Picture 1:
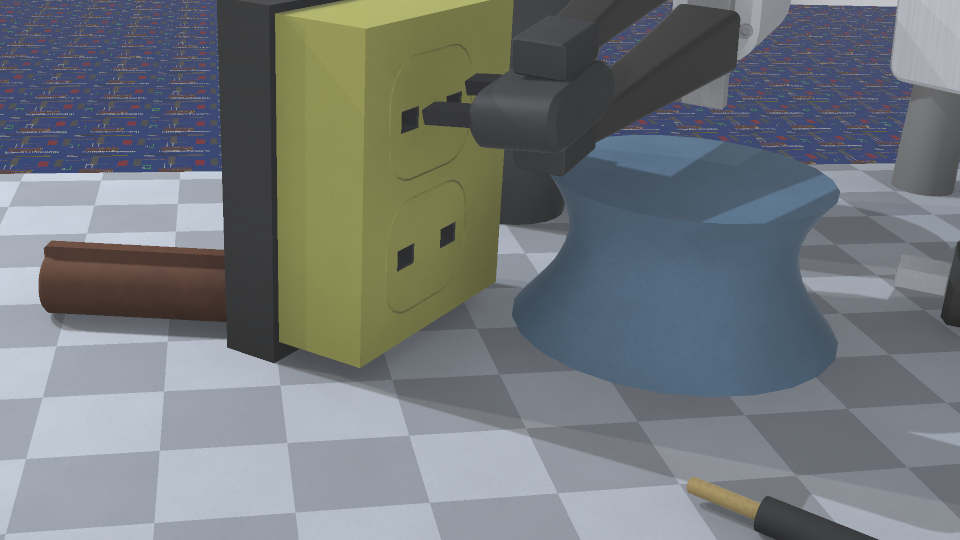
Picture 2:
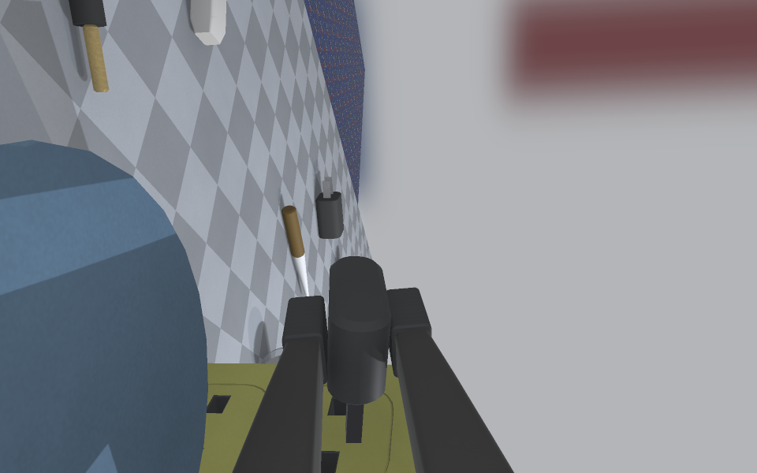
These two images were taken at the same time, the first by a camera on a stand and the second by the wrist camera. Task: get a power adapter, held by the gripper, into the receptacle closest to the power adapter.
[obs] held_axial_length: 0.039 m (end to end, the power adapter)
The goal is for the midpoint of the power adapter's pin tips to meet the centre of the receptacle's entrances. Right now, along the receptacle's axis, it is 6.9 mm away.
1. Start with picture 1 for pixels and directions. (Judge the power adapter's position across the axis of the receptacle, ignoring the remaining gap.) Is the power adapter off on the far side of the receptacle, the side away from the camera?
No

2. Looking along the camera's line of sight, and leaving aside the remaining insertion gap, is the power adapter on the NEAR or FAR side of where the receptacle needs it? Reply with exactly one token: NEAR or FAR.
NEAR

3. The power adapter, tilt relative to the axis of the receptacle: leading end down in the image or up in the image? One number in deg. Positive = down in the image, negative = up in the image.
+6

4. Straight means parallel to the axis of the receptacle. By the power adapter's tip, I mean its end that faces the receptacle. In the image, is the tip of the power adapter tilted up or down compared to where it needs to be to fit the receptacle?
down

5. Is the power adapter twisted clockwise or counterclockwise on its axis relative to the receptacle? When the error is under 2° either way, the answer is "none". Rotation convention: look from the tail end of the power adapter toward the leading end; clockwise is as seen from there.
counterclockwise

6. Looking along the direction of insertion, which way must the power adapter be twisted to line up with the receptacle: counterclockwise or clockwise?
clockwise

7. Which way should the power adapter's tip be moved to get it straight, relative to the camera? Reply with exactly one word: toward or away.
toward
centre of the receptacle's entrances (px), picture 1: (432, 111)
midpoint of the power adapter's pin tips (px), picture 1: (449, 98)
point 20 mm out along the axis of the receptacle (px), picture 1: (497, 124)
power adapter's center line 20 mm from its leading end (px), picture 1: (517, 102)
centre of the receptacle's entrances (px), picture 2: (333, 432)
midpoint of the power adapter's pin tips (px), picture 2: (351, 406)
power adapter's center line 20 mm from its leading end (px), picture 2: (355, 347)
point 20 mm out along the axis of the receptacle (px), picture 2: (327, 374)
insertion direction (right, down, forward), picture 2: [0.05, 0.92, 0.38]
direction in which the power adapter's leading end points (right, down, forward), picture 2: [-0.06, 0.92, 0.39]
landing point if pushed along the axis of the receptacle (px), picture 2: (353, 425)
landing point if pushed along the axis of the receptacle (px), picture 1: (427, 93)

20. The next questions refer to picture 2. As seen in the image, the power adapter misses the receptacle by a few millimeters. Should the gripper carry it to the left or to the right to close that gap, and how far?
To the left, 5.9 mm
